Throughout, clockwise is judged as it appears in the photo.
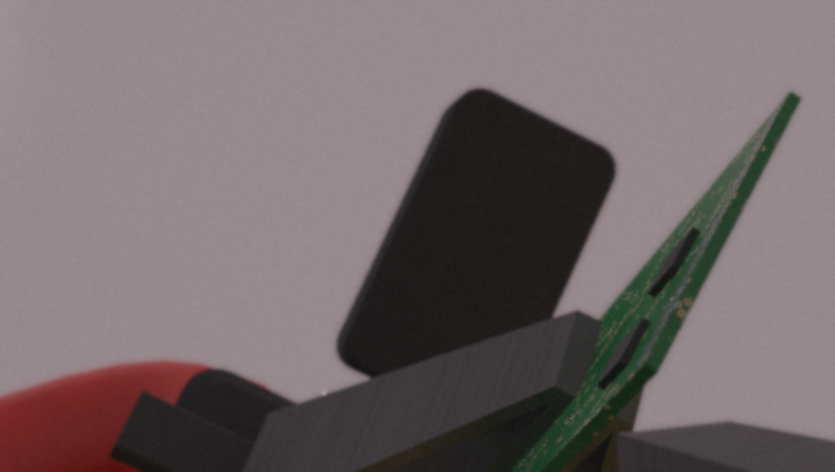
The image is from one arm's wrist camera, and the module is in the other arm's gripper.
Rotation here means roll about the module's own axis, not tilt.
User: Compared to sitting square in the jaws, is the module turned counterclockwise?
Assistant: no
